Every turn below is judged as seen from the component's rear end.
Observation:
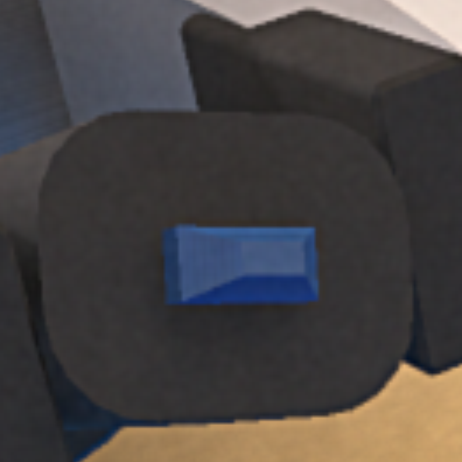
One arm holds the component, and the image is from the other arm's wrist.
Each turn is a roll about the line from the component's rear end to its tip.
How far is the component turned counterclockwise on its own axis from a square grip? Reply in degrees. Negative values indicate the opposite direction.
19
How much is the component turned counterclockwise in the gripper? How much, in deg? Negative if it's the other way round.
19
